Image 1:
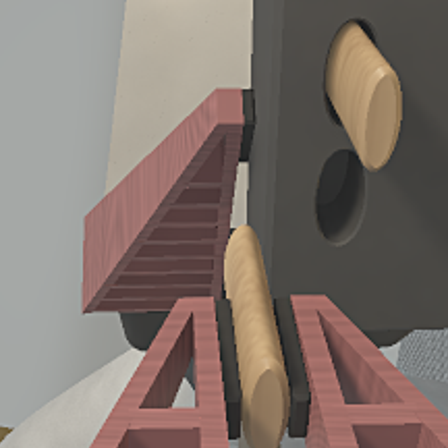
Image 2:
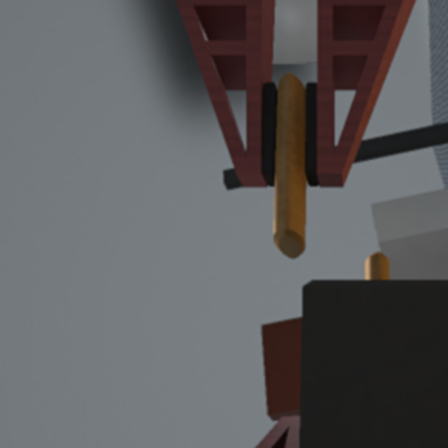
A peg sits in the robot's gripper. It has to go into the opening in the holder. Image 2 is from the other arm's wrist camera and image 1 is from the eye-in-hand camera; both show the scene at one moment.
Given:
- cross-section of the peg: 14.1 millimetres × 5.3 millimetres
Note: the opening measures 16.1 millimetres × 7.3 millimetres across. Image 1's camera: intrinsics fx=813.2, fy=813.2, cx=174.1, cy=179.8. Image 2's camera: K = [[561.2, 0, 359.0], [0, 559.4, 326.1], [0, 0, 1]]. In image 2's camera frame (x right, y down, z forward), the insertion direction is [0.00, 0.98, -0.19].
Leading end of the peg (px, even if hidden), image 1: (242, 265)
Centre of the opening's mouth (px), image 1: (341, 198)
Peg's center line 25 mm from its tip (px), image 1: (261, 384)
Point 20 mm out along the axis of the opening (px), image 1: (371, 271)
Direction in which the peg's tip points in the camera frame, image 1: [-0.01, -0.45, 0.89]
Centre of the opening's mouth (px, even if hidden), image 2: (380, 318)
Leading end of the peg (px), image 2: (289, 248)
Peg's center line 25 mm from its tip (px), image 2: (292, 117)
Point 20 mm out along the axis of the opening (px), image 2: (380, 211)
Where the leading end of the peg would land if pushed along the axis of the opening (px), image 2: (287, 312)
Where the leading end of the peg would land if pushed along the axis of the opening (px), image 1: (235, 224)
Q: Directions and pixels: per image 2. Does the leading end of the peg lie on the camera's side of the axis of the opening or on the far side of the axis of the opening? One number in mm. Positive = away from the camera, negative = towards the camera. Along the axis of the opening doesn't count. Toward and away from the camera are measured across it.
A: -3.4
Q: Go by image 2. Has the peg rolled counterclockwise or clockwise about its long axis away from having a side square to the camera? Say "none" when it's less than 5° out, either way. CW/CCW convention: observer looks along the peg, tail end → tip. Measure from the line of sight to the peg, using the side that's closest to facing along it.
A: Clockwise
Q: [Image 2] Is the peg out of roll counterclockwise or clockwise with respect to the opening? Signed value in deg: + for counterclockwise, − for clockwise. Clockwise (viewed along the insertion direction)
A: 0
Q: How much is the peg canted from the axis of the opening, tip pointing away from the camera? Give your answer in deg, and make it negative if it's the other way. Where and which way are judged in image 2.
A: 0
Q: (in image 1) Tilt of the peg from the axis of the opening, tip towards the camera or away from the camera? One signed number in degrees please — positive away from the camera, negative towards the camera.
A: 0
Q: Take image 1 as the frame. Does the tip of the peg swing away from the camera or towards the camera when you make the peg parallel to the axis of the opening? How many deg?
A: 0°
